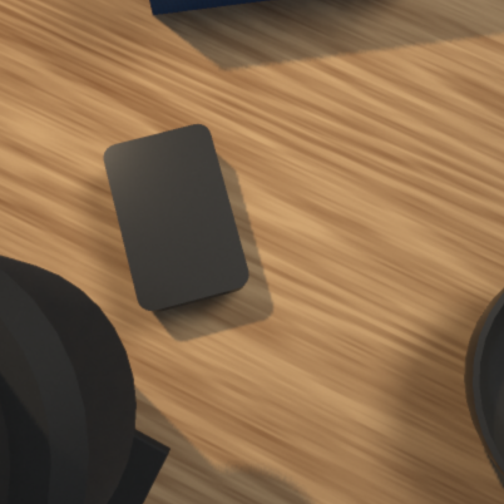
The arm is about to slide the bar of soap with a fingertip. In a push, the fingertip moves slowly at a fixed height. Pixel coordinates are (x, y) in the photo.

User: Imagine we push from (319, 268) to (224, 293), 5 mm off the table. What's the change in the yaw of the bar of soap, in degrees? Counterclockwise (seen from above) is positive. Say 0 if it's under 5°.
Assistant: -18
